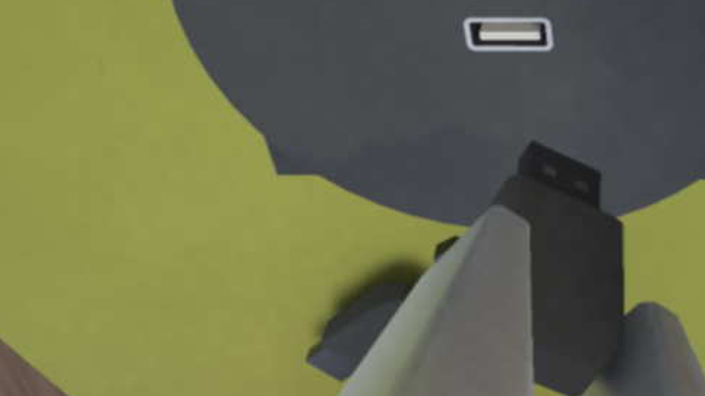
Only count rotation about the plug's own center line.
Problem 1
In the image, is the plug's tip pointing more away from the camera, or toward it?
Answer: away

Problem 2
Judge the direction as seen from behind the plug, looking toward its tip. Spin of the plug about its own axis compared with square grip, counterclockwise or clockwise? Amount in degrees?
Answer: counterclockwise, 10°

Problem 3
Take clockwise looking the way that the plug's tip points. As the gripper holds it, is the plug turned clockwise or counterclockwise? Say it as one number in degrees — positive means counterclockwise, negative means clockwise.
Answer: 10
